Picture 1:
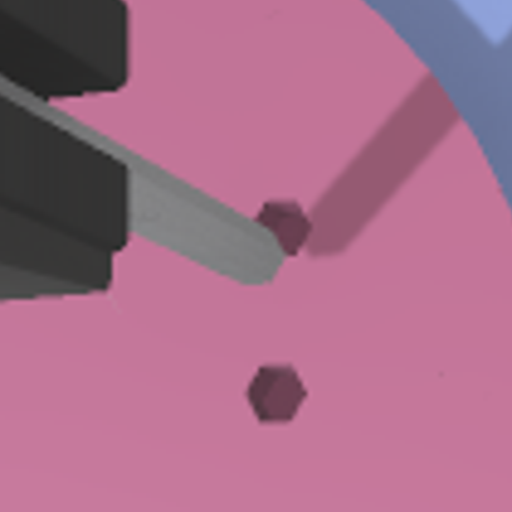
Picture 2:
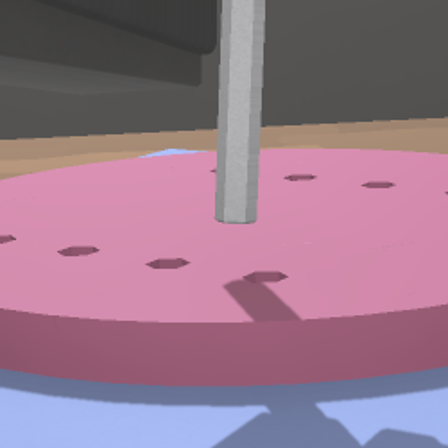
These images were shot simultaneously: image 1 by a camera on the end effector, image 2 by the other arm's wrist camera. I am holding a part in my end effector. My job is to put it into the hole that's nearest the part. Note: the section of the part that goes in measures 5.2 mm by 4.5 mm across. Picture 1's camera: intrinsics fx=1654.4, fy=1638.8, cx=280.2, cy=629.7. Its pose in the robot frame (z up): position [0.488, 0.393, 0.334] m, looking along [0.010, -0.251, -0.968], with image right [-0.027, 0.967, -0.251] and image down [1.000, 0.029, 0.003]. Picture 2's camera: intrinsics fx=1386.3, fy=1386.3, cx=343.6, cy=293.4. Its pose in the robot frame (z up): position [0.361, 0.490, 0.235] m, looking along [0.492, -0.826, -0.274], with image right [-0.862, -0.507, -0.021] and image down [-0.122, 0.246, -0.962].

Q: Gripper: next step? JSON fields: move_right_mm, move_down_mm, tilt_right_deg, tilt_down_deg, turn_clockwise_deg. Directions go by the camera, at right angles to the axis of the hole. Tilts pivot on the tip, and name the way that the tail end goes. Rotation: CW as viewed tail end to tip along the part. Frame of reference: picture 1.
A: {"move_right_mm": 0.2, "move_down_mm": -4.1, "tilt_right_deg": 8, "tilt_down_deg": 0, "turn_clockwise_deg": 2}
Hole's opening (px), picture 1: (280, 228)
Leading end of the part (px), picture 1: (259, 259)
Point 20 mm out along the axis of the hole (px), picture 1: (215, 169)
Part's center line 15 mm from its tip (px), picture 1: (182, 218)
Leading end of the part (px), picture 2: (235, 222)
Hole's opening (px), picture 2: (265, 277)
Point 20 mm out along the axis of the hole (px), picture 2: (259, 113)
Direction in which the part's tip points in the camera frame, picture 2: [-0.05, 0.99, 0.16]
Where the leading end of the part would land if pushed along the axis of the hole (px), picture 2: (237, 273)
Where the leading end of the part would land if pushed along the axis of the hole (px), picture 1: (278, 274)

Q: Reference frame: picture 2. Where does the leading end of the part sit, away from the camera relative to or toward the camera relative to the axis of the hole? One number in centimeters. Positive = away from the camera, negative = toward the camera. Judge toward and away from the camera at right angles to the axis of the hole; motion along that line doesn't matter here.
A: 0.24

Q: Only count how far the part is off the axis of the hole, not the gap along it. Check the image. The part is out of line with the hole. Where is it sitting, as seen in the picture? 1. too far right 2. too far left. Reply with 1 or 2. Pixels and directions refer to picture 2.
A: 2

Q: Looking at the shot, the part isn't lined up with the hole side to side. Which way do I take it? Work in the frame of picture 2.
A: Right
